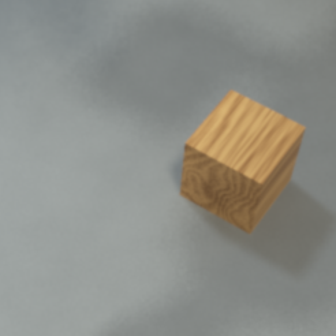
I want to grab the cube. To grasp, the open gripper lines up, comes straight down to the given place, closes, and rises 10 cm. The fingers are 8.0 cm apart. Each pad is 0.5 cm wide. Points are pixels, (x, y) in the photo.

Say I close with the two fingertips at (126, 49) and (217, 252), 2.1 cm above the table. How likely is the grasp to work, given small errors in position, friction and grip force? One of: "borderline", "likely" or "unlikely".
unlikely
